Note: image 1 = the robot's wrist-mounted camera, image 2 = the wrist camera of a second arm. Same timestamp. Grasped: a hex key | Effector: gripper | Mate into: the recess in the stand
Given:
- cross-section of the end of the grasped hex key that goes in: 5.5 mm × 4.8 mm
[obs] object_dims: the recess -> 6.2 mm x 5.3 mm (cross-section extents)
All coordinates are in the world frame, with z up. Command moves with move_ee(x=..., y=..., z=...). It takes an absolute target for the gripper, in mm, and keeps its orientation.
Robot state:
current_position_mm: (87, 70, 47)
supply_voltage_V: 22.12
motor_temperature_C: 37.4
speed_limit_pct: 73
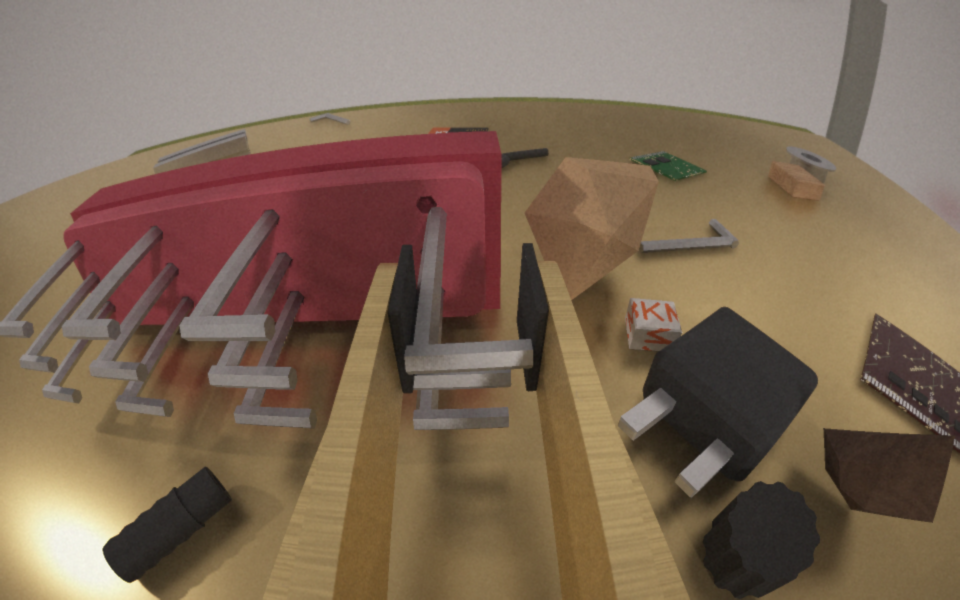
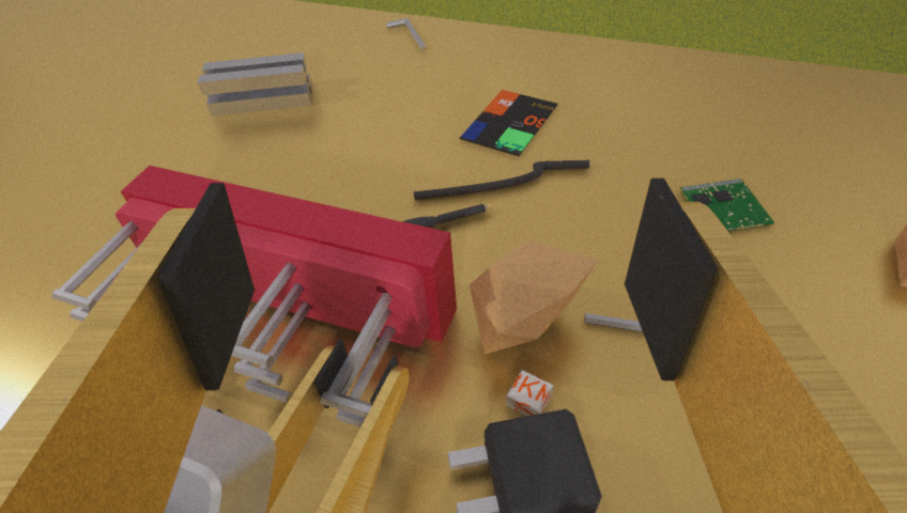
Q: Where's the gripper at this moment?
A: (87, 70, 47)
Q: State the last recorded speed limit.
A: 73%
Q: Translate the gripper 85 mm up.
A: move_ee(x=87, y=70, z=132)
